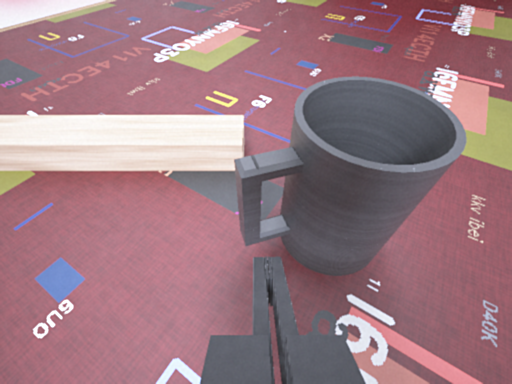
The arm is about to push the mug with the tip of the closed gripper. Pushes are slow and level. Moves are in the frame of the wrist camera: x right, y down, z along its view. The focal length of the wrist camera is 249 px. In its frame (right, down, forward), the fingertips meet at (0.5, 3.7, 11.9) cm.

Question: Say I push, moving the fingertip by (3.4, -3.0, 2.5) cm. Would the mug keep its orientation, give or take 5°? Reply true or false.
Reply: true

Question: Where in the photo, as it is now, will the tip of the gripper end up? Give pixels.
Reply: (323, 203)

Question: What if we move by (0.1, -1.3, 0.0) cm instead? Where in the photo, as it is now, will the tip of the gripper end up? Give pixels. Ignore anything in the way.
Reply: (268, 241)
